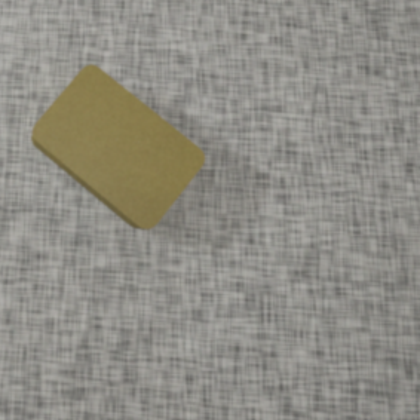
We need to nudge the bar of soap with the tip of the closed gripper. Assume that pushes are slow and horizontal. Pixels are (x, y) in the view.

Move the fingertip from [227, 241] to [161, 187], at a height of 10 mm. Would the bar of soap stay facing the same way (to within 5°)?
Yes
